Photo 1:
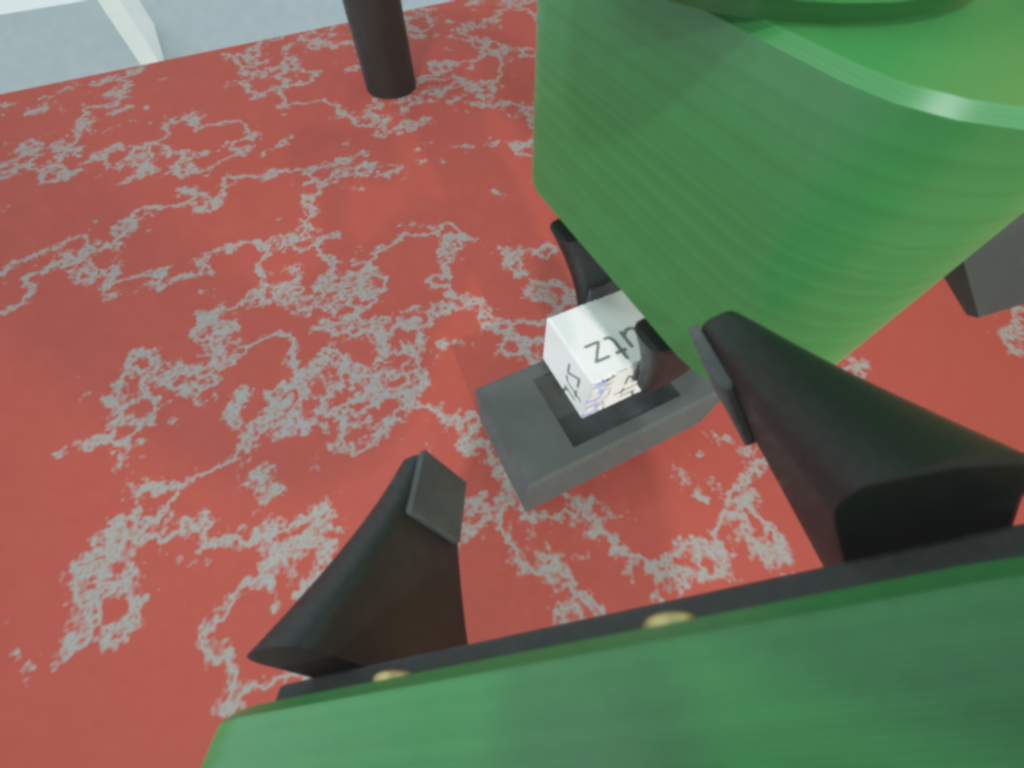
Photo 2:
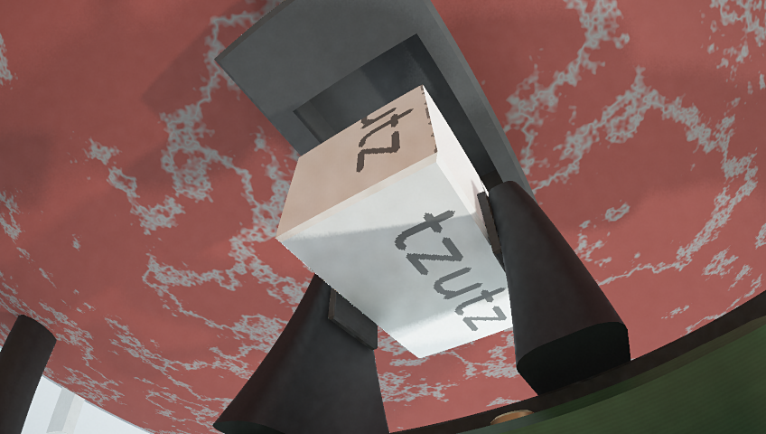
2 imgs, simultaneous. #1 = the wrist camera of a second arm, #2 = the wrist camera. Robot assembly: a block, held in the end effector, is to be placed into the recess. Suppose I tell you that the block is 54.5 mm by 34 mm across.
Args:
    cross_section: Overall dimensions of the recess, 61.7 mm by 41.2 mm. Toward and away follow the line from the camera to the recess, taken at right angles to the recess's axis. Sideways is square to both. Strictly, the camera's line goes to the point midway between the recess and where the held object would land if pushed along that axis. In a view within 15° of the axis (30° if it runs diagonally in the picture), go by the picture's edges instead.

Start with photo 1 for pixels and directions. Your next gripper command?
It's lined up and straight, so slide it straight in.
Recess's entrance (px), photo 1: (605, 387)
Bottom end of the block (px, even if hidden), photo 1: (613, 364)
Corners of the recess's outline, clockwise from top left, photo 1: (532, 379), (632, 336), (681, 395), (573, 447)
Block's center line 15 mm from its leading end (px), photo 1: (620, 345)
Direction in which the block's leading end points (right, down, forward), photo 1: [0.00, 0.51, 0.86]
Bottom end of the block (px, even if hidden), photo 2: (417, 199)
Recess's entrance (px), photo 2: (409, 153)
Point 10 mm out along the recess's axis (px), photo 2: (411, 172)
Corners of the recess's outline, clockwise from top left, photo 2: (292, 111), (416, 33), (508, 192), (404, 240)
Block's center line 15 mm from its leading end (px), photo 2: (421, 239)
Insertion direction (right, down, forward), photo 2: [0.00, -0.66, 0.75]
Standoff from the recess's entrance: 0.022 m
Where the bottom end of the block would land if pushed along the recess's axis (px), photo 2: (412, 154)
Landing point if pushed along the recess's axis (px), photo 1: (604, 388)
